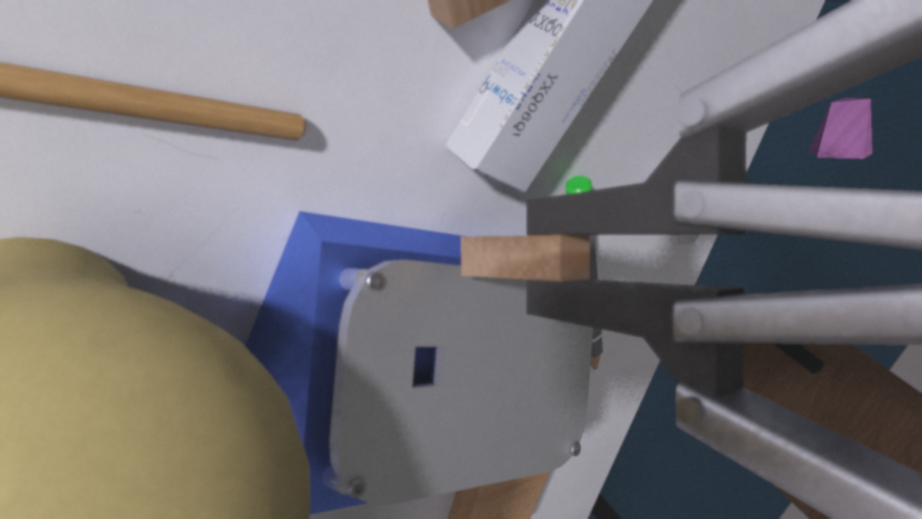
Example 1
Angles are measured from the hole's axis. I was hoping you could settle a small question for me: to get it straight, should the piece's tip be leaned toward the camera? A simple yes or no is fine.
Yes
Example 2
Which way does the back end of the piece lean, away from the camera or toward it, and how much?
Toward the camera, 2 degrees.
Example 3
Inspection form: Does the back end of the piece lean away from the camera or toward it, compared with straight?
The back end leans 2° toward the camera.
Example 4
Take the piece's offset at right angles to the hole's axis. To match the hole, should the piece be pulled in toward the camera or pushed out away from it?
Pulled in
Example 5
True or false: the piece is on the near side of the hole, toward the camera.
False
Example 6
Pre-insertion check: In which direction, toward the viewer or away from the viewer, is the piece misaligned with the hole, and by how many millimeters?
Away from the viewer, 5.0 mm
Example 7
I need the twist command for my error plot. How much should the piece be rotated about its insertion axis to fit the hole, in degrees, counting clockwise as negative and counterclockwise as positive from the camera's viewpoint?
-6°
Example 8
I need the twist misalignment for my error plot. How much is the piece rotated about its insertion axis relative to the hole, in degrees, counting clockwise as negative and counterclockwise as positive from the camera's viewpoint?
6°
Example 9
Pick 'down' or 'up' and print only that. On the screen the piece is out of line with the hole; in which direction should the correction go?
down
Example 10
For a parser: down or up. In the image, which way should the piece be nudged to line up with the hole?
down
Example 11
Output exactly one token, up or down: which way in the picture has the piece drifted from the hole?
up
